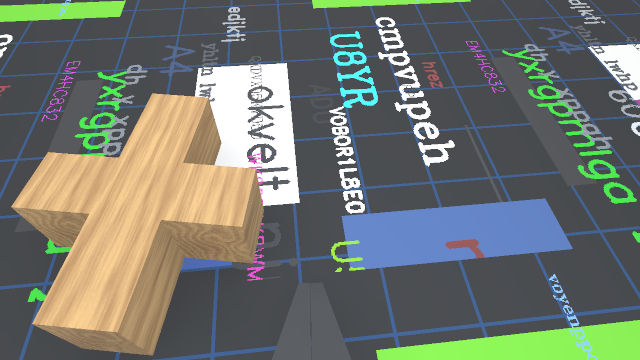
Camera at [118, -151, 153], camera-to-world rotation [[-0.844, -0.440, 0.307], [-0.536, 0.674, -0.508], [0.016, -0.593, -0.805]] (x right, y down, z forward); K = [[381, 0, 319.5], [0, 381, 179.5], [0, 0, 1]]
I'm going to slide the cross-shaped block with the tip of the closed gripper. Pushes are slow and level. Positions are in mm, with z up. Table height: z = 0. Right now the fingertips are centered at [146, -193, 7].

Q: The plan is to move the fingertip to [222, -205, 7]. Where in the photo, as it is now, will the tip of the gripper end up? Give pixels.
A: [188, 188]

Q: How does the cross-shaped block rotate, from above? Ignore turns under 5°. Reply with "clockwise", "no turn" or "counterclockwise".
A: counterclockwise
